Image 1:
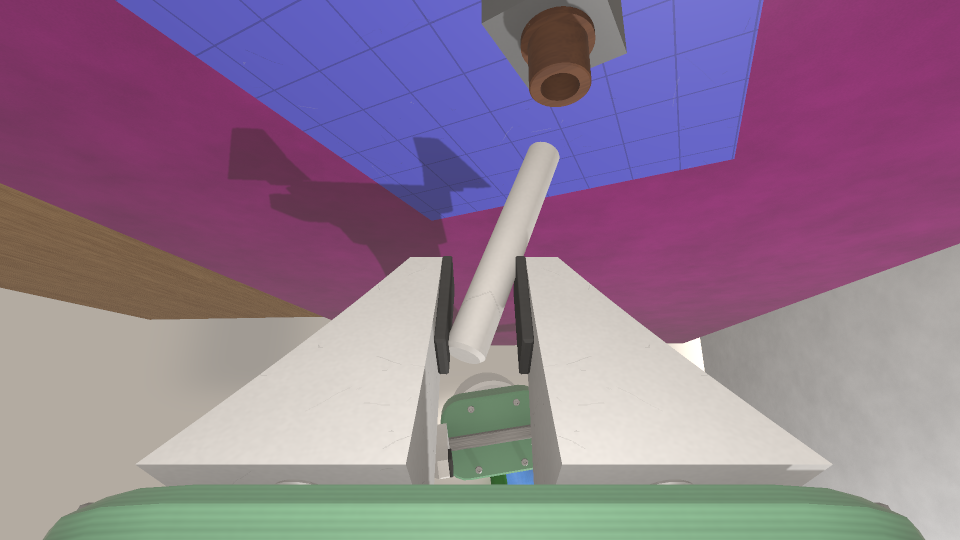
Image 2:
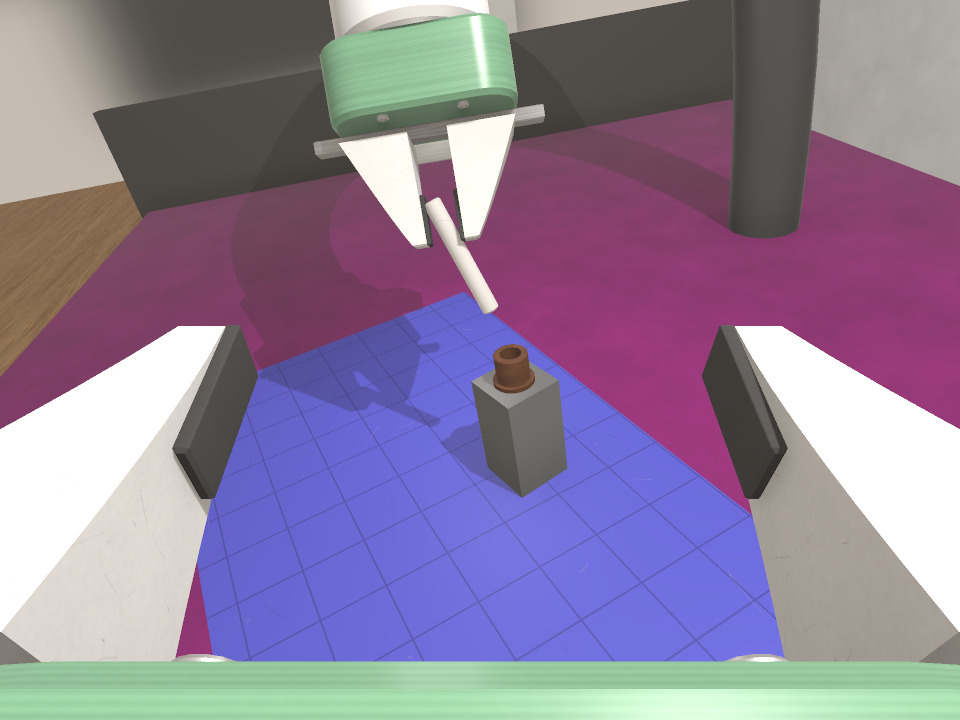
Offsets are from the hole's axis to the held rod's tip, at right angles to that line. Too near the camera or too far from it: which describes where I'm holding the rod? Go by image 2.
Too far from it.

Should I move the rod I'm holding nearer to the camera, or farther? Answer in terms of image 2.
I should move it nearer.

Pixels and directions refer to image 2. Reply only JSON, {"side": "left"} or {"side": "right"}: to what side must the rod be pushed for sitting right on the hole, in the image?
{"side": "right"}

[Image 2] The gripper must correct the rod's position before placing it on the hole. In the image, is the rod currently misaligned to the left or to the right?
To the left

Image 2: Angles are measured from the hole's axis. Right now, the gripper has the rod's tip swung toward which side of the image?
Right

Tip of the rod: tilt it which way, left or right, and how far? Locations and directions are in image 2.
19° to the left

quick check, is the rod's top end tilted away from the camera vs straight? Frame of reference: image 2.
yes

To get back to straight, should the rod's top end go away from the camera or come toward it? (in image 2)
Toward

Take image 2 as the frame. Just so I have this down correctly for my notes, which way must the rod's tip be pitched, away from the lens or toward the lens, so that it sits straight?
Away
